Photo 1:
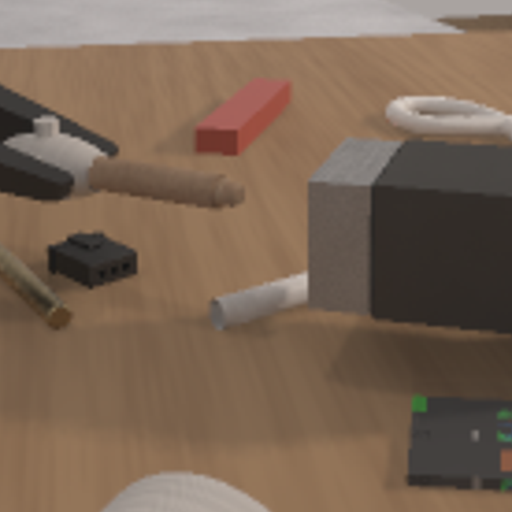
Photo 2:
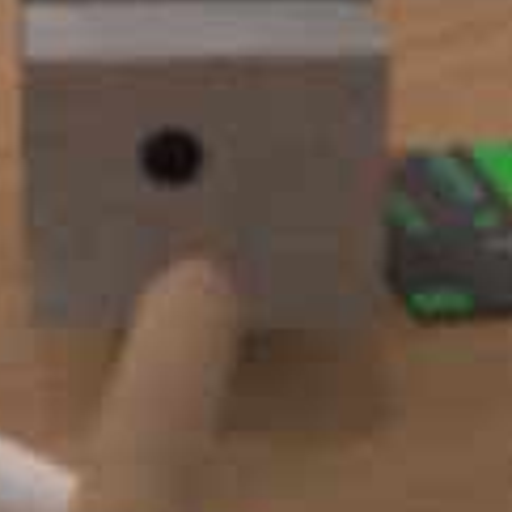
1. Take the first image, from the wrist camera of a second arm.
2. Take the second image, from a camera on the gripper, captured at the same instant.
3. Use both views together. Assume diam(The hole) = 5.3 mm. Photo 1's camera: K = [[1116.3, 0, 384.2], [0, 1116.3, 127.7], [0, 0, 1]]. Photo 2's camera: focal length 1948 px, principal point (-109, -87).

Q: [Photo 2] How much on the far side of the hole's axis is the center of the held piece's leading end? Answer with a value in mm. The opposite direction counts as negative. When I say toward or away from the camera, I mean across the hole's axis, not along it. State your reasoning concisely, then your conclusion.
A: Photo 2: tip at (200, 282), hole at (171, 157)
Photo 1: tip at (240, 195), hole at (331, 197)
Let g be the gap along the axis, d the offset away from photo 2's camera, and s the offset to the right in photo 2
s ≈ 0.8 mm
In photo 2 it looks 8.9 mm out along the axis: 0.45 g + 0.89 d = 8.9
In photo 1 it looks 17.5 mm out along the axis: 0.97 g - 0.05 d + 0.23 s = 17.5
Solving: g = 17.9 mm, d = 0.9 mm
Answer: 0.9
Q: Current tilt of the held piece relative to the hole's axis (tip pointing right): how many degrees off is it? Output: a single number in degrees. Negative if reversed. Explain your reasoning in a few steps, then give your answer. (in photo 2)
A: Tip at (200, 282)
20 mm back along its center line: (150, 448)
If it were straight, that would be at (225, 449)
The difference has a component of 74.4 px left
At about 16.32 px/mm, that's 74.4 / 16.32 = 4.6 mm
Its tail end leans asin(4.6 / 20) = 13° that way, so its tip points right
Answer: 13
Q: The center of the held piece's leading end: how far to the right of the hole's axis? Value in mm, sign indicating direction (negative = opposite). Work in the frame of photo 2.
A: 0.8
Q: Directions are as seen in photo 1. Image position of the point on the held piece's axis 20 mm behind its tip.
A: (155, 182)
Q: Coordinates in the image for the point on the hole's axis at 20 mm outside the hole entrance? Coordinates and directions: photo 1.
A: (231, 189)
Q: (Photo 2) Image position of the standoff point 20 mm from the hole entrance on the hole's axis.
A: (190, 287)
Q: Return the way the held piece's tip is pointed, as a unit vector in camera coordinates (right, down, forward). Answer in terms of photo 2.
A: [0.30, -0.35, 0.89]
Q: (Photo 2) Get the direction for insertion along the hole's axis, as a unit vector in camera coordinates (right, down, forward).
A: [0.07, -0.33, 0.94]
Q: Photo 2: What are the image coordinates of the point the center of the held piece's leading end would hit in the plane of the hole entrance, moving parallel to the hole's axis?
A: (183, 166)
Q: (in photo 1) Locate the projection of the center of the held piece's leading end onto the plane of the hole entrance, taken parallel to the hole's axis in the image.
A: (330, 203)
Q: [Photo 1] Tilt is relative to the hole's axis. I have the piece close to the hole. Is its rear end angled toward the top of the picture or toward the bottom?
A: Top
